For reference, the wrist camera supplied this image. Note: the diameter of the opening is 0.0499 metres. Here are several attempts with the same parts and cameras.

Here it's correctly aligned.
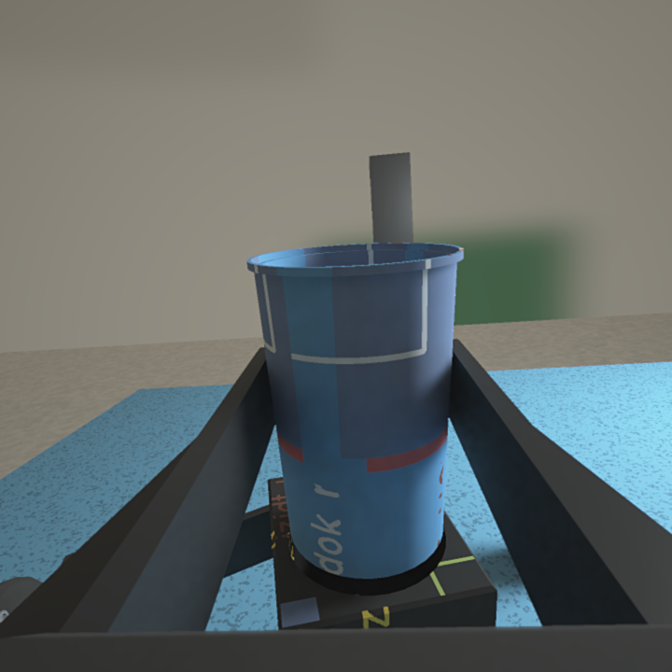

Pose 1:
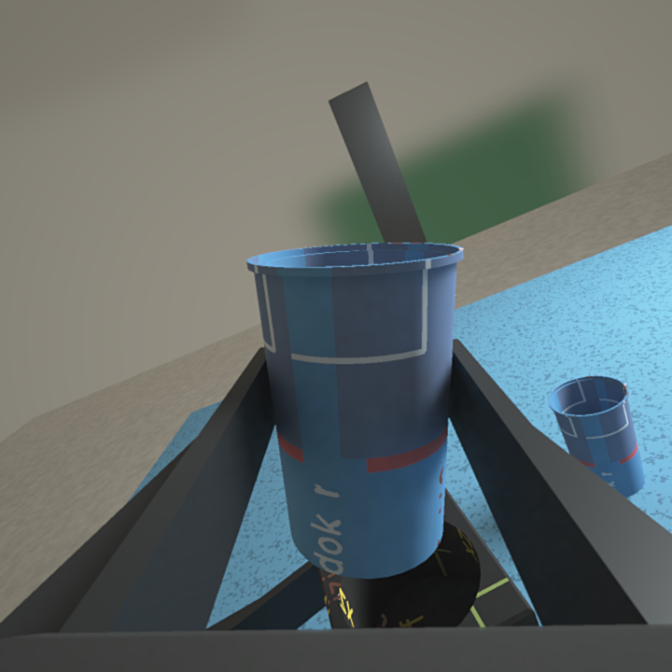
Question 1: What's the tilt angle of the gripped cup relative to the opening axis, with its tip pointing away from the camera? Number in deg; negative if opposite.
-2
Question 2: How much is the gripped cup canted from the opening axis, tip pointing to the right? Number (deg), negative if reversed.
-20
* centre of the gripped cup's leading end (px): [365, 520]

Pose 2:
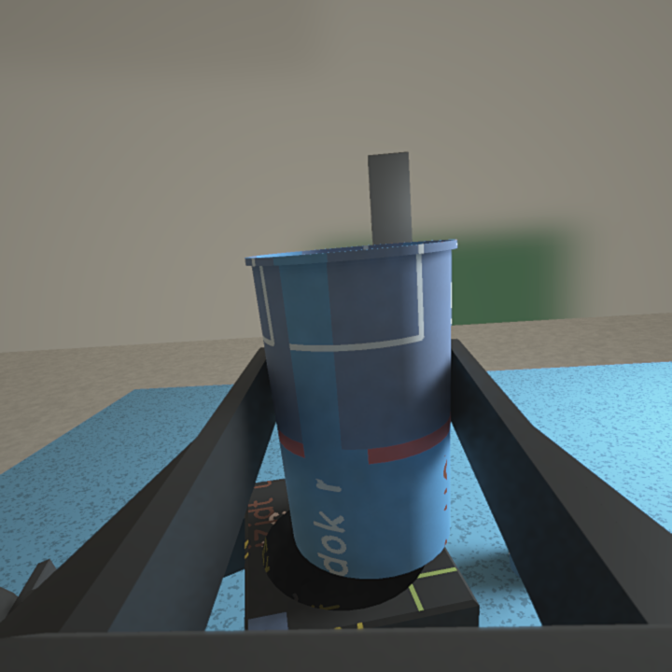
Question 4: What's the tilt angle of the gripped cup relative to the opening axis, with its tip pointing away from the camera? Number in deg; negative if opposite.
-4
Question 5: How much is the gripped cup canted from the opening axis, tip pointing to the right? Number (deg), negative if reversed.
2
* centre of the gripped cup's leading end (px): [371, 523]

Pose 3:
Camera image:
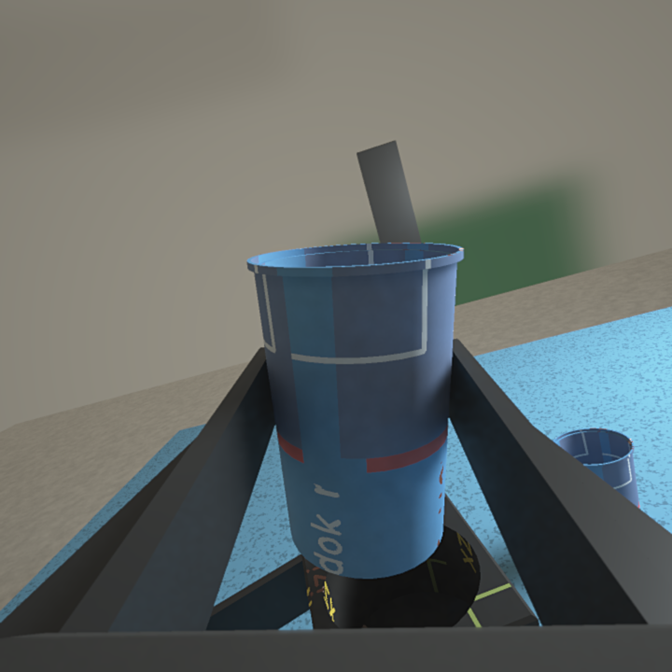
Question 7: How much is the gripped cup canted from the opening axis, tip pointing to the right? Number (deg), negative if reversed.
-12
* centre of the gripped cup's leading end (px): [365, 520]
